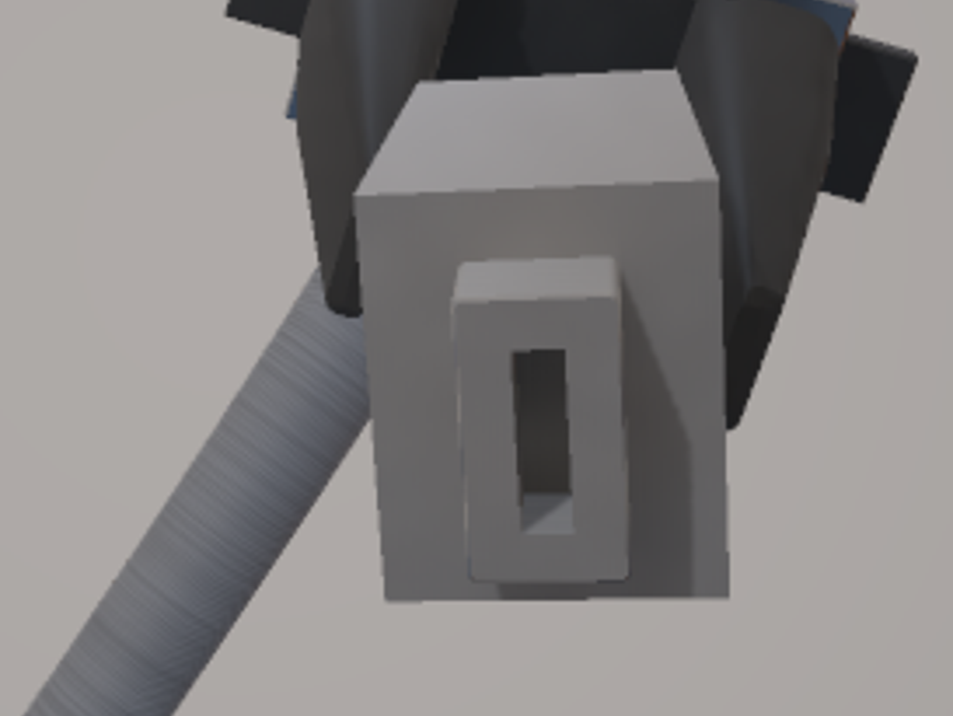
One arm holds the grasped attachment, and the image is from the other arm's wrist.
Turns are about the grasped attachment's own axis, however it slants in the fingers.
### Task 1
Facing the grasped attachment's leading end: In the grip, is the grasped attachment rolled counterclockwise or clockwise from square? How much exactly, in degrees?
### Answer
20° counterclockwise
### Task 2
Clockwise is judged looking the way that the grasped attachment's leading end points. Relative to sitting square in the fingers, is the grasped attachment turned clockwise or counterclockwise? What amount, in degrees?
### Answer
20° clockwise
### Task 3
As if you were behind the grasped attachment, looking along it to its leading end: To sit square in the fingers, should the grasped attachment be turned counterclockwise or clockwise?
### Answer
Counterclockwise
